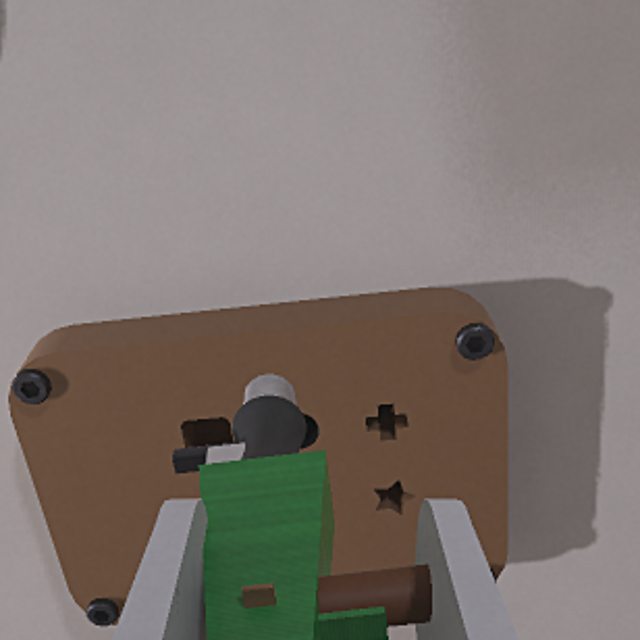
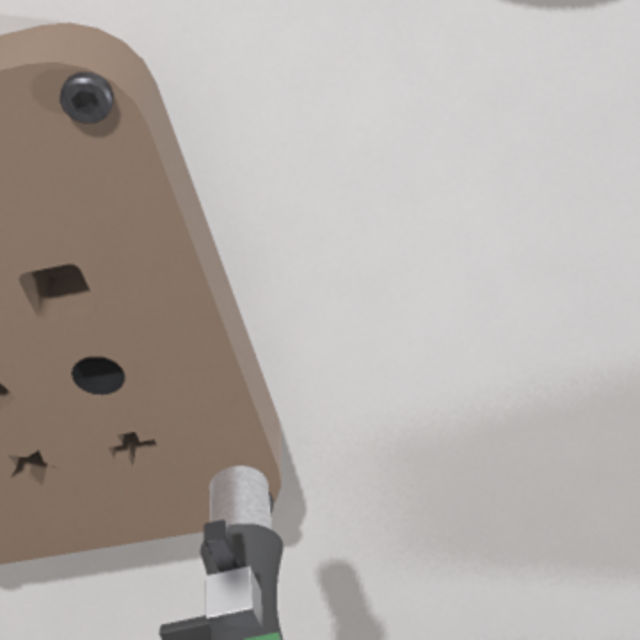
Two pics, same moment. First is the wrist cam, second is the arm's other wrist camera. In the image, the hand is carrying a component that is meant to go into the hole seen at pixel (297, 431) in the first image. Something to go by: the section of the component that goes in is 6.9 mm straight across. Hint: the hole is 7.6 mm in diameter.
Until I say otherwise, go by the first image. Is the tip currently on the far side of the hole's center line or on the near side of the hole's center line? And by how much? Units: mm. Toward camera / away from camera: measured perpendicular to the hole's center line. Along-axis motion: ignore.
Near side, 21.1 mm
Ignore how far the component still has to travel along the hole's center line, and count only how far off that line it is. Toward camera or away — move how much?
21.1 mm away from the camera.
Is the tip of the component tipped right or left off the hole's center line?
Left
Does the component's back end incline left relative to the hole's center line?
No
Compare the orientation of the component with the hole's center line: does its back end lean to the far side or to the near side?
Near side
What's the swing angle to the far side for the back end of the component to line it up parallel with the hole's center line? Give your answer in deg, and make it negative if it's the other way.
4
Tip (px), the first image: [269, 396]
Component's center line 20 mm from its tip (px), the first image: [268, 475]
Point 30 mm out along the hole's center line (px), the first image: [294, 547]
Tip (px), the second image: [238, 484]
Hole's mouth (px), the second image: [98, 375]
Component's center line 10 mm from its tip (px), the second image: [242, 557]
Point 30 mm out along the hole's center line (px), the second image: [61, 556]
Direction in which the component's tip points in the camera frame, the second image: [-0.07, -0.59, 0.80]
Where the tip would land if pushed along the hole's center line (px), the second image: [244, 343]
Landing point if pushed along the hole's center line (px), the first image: [275, 318]
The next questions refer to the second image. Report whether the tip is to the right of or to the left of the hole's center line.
Right
